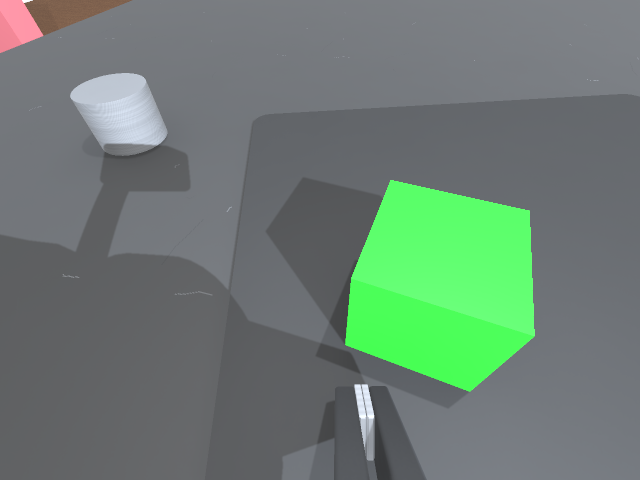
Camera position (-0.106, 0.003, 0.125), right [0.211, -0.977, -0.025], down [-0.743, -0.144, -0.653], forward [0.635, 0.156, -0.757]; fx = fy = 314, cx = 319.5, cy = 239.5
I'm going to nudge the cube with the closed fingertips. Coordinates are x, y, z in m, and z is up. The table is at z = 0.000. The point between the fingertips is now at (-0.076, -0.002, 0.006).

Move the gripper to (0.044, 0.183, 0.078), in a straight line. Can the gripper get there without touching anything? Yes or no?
Yes

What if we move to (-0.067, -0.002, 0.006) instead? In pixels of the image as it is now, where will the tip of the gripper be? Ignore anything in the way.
(364, 376)

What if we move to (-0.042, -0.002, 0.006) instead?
(371, 314)
